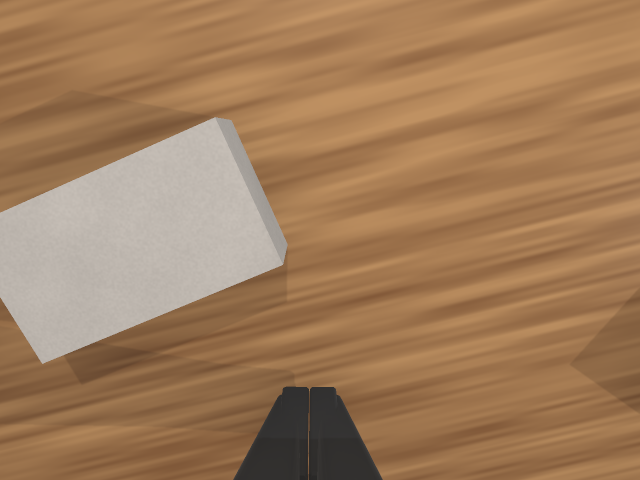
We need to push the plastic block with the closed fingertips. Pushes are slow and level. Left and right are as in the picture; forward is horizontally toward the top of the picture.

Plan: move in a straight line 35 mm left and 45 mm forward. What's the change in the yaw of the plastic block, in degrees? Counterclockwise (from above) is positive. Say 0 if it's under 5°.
0
